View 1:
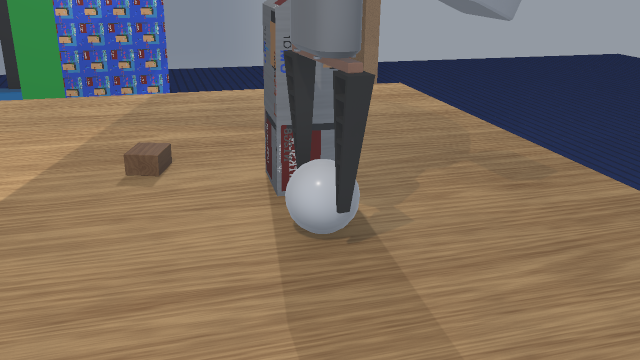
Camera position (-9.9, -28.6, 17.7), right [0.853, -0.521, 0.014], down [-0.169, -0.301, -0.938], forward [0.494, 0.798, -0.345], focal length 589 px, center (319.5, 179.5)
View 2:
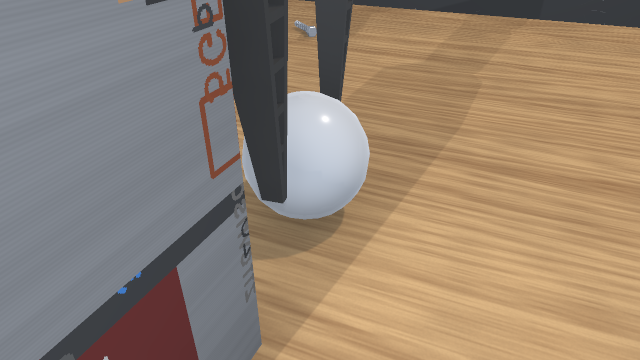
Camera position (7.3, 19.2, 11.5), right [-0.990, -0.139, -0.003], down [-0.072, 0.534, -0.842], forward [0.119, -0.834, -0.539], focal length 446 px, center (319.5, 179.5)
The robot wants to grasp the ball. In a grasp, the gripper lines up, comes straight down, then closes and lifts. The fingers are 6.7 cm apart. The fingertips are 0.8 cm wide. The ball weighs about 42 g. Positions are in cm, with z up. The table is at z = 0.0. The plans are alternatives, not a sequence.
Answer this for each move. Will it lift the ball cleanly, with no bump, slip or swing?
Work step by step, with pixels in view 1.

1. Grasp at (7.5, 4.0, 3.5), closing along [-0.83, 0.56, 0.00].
Open fingertips: (236, 187) and (336, 190)
Their height above the table: 3.5 cm
Way in: a finger hits the ball at (337, 169).
Answer: No

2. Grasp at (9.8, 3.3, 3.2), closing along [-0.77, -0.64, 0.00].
Open fingertips: (302, 207) and (334, 174)
Their height above the table: 3.2 cm
Way in: clear.
The fingers overlap it by 1.9 cm from their tips.
Width at the pads: 4.9 cm
Once gripped, the pads press on it about 10° from head-on.
Weight: about 42 g
Center of mass: (322, 196), 0.1 cm horizontally from the middle of where it's gripped
The pads can hold that.
Answer: Yes
